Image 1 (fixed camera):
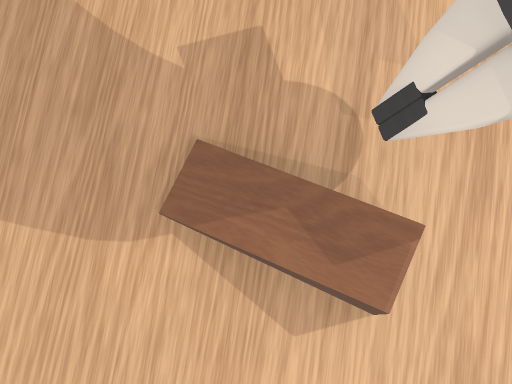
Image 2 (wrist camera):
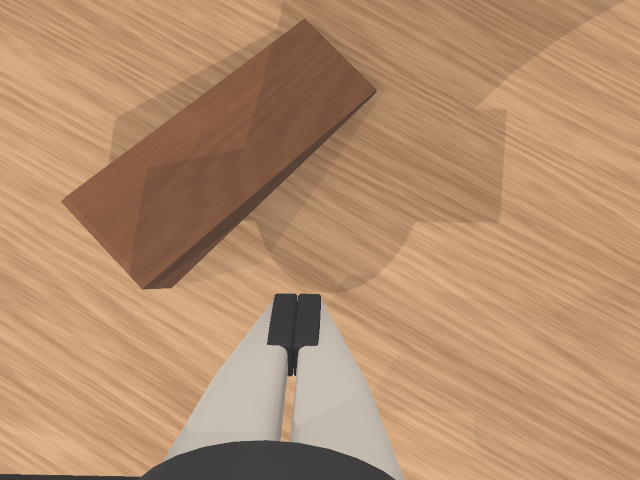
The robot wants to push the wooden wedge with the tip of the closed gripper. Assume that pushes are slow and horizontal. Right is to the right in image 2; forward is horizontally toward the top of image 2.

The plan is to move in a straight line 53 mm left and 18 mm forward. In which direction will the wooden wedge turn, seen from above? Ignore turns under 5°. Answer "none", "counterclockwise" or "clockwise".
clockwise

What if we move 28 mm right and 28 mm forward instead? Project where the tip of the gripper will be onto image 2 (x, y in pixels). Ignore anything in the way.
(390, 216)

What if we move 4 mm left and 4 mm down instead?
(285, 307)
